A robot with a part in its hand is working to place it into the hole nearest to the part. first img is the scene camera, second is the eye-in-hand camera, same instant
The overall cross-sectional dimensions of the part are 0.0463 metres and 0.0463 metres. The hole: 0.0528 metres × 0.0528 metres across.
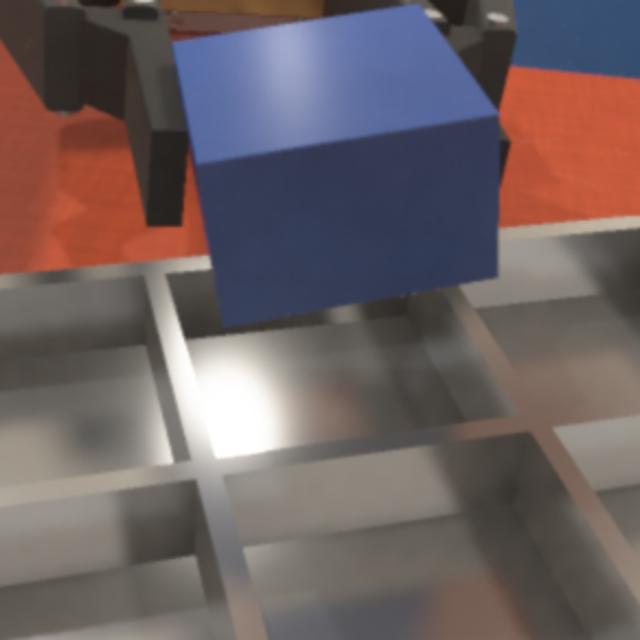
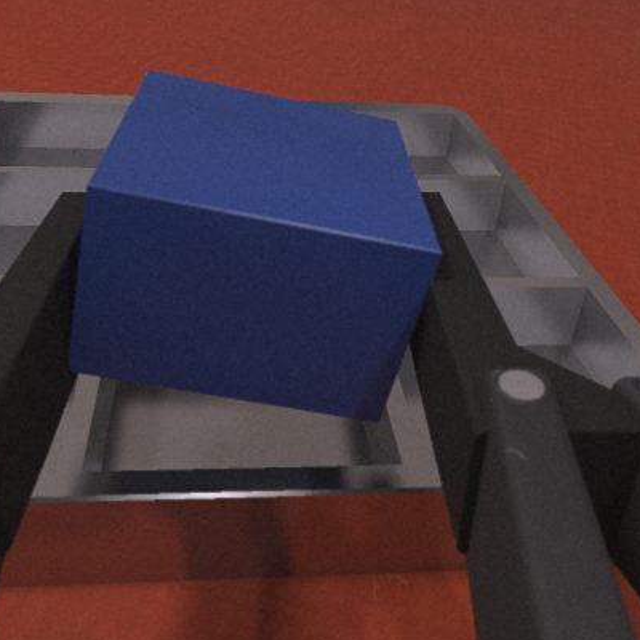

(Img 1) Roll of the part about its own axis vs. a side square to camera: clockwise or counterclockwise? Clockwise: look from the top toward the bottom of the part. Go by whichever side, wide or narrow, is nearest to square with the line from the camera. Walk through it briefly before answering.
Across its bottom, its midline runs from (208, 251) to (458, 207)
Square to the camera, that would run from (207, 240) to (462, 217)
So it's rolled about 9° counterclockwise
Answer: counterclockwise
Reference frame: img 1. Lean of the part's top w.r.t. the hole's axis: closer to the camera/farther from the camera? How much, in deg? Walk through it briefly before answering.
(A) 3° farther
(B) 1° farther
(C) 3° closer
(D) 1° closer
If it were straight, the part would be seen about 58° from end-on
It's seen about 57° from end-on
Its top leans 58 - 57 = 1° closer to the camera, so its bottom points farther from the camera
Answer: D
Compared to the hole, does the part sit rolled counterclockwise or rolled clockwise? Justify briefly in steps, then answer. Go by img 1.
Across its bottom, its midline runs from (208, 251) to (458, 207)
Matched to the hole, that would run from (209, 257) to (454, 202)
So it's rolled about 5° clockwise
Answer: clockwise
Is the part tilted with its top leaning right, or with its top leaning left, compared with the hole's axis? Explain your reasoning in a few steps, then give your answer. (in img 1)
Bottom at (334, 229)
30 mm back along its center line: (321, 79)
If it were straight, that would be at (348, 77)
The difference has a component of 27.0 px left
At about 6.01 px/mm, that's 27.0 / 6.01 = 4.5 mm
Its top leans asin(4.5 / 30) = 9° that way, so its bottom points right
Answer: left
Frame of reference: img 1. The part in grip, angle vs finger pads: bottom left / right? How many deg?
12° right
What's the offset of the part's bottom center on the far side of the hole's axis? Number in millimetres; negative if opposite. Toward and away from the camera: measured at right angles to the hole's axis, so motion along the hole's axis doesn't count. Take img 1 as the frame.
+7.8
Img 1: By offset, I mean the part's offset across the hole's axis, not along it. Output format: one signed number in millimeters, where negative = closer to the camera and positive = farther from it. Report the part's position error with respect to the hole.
7.8
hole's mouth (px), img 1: (329, 339)
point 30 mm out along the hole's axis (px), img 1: (342, 199)
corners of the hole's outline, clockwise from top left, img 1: (164, 273), (415, 249), (520, 415), (216, 457)
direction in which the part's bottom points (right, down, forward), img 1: [0.09, 0.83, 0.55]
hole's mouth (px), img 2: (240, 362)
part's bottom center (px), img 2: (236, 306)
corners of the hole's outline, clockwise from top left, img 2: (118, 285), (352, 286), (402, 464), (81, 471)
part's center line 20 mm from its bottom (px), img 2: (258, 207)
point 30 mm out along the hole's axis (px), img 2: (246, 229)
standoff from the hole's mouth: 19.0 mm
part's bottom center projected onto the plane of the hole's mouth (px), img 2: (233, 389)
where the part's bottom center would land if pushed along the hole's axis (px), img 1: (326, 313)
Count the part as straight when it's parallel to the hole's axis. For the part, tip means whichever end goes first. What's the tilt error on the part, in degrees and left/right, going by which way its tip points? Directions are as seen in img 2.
9° left
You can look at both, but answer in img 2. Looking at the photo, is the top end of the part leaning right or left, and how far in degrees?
Right, 9°
